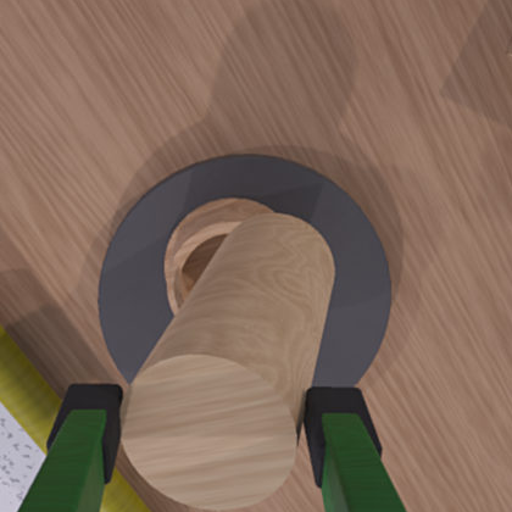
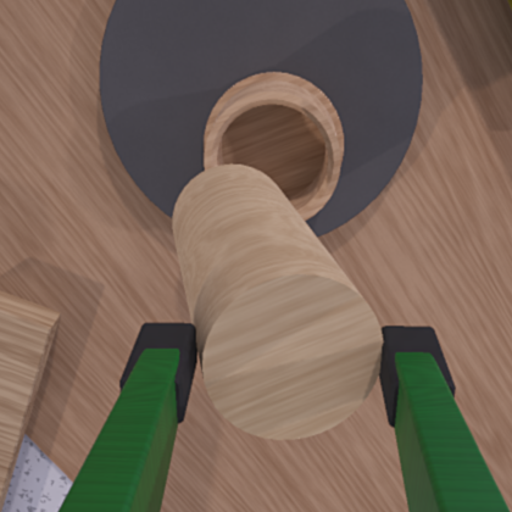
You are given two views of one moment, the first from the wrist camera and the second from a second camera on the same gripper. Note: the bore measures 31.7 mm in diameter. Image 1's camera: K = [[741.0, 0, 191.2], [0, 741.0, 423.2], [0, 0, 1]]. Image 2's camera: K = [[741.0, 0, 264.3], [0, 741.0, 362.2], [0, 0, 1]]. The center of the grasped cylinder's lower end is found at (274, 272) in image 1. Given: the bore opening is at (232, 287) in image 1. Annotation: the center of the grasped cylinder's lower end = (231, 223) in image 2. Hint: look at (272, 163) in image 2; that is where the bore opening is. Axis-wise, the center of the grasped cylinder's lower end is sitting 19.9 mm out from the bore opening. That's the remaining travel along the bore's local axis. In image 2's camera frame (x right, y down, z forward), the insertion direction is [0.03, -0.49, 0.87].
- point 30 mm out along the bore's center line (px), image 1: (234, 325)
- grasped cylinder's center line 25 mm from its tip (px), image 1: (259, 309)
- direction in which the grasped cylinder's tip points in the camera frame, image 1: [0.23, -0.51, 0.83]
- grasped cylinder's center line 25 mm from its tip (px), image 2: (245, 253)
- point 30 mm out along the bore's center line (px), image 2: (269, 194)
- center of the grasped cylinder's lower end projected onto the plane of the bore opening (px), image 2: (236, 201)
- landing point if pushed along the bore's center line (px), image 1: (269, 251)
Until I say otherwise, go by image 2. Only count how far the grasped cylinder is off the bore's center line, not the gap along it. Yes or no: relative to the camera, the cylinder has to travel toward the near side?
Yes
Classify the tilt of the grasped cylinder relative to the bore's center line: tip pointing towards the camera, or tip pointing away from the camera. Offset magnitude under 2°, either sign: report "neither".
away
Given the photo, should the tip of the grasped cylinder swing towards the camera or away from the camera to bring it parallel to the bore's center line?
towards
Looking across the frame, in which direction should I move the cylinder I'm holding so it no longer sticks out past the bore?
To the right.
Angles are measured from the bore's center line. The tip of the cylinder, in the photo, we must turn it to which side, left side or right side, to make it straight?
right
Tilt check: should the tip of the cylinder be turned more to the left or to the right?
right
